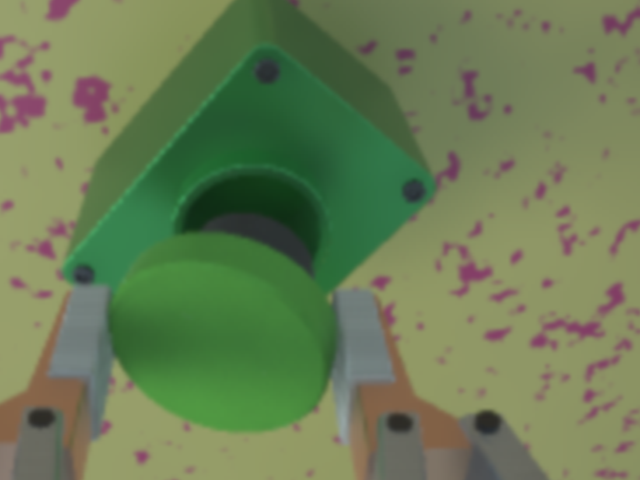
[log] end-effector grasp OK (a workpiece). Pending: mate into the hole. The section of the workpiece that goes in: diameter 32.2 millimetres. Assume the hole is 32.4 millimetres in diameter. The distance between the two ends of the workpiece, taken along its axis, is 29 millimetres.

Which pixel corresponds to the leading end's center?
(252, 265)
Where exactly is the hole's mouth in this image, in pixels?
(251, 237)
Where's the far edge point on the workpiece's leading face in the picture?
(255, 312)
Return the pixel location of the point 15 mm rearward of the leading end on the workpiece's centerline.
(233, 309)
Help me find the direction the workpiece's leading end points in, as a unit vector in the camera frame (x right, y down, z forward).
[0.28, -0.54, 0.79]
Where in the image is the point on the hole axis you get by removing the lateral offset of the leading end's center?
(252, 265)
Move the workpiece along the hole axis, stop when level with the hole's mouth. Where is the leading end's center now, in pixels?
(251, 237)
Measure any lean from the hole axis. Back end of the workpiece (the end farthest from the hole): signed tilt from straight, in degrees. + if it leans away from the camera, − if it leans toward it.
5°
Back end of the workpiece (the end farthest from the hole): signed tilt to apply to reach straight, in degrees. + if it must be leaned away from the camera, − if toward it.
-5°
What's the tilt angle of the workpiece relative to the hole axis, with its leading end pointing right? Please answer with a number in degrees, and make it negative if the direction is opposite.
16
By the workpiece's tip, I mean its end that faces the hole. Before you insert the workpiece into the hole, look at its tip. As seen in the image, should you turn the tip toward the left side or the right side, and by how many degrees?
The left side, 16 degrees
